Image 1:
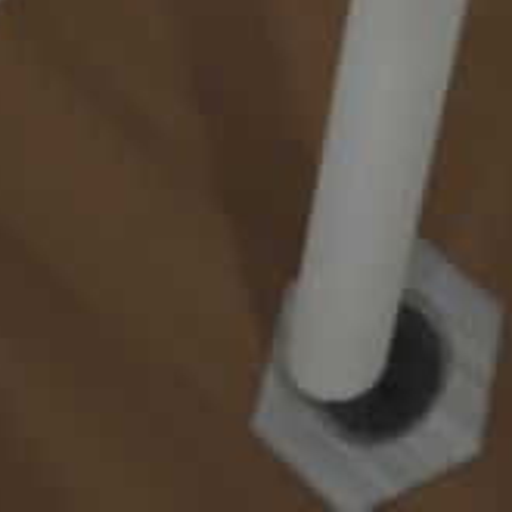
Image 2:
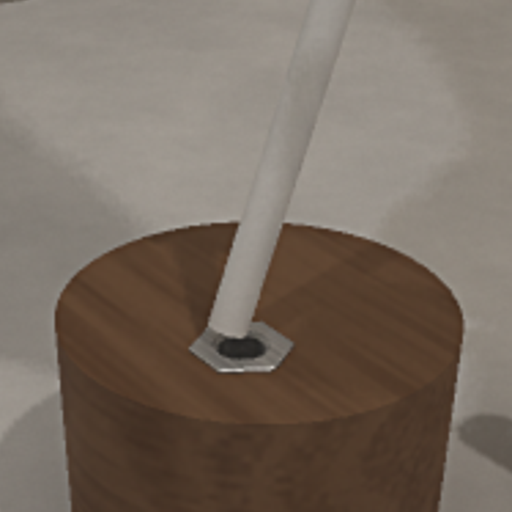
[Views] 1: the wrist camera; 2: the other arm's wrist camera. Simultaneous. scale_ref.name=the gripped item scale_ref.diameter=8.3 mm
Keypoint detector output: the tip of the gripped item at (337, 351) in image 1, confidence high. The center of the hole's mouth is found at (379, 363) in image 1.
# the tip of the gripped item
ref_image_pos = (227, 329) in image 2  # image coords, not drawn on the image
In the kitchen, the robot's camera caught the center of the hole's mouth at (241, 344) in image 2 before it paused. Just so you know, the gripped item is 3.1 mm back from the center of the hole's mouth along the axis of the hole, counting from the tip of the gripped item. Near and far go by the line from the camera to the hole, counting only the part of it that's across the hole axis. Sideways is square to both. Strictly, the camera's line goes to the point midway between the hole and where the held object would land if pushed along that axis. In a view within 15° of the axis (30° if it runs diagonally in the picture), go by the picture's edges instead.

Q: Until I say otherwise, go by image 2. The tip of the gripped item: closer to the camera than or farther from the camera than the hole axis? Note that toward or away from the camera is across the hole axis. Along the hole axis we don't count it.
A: farther

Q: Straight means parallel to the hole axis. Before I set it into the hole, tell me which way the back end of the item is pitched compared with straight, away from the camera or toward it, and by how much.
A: Away from the camera by 11°

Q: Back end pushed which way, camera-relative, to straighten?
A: Toward the camera.
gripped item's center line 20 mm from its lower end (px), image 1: (370, 187)
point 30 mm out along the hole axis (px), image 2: (243, 209)
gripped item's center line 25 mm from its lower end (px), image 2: (264, 214)
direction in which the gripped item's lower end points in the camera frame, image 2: [-0.30, 0.85, 0.43]
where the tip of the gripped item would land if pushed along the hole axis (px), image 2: (227, 342)
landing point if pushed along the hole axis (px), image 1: (342, 365)
